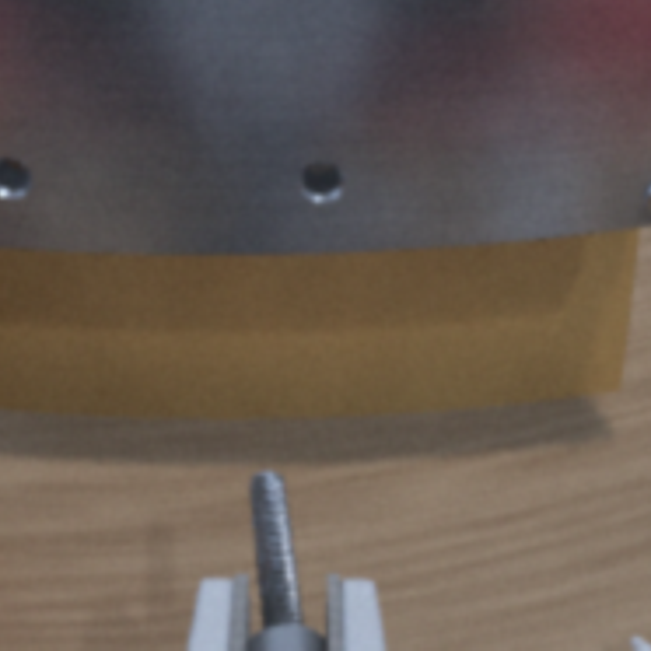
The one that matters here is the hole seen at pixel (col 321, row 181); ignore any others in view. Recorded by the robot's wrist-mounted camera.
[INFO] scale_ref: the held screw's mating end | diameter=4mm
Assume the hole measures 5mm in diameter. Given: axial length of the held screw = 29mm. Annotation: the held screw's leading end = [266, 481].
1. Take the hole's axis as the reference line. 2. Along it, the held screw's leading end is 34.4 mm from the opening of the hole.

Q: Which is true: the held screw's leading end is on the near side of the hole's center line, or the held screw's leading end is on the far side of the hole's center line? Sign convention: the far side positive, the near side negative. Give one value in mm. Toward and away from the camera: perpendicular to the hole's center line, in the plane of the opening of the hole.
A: 21.4
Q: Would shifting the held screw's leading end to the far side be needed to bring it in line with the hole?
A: no
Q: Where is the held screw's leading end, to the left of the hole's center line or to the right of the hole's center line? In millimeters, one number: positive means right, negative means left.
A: -8.0
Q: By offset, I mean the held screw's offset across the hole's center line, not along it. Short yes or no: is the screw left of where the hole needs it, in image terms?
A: Yes
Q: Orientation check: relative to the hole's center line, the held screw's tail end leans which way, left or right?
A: right
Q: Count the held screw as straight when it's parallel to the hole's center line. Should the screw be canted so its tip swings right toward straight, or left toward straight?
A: Right
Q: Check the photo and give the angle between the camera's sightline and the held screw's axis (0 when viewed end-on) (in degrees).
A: 44.2
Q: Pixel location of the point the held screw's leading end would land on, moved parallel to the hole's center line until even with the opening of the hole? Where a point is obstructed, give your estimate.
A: [266, 314]
